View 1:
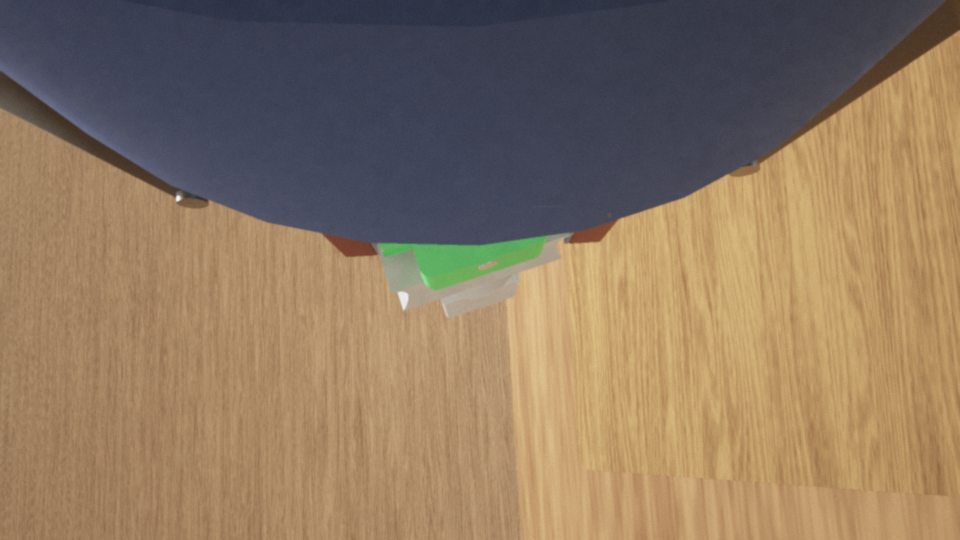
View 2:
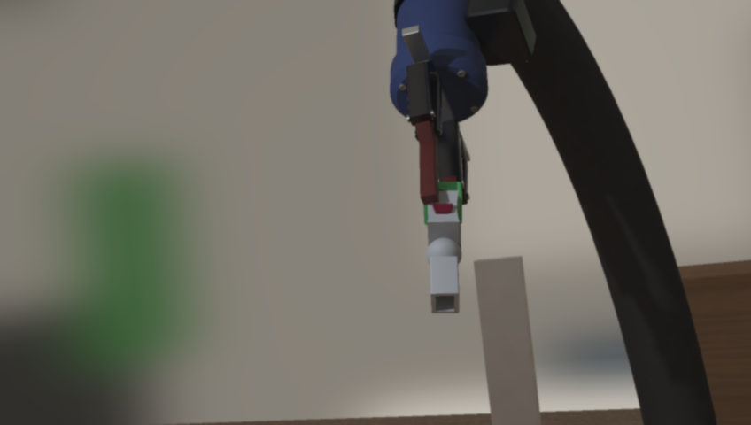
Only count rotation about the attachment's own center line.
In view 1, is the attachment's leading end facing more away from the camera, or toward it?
away
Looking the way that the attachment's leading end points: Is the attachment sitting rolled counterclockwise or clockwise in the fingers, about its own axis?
counterclockwise
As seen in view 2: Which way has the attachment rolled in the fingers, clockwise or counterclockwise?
clockwise
